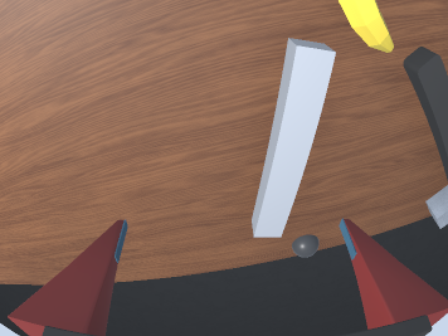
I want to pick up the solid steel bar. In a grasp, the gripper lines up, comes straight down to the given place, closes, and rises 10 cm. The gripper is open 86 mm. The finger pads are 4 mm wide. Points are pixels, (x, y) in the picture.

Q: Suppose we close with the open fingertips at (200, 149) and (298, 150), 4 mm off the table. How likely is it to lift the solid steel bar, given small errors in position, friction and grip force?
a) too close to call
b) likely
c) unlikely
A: a
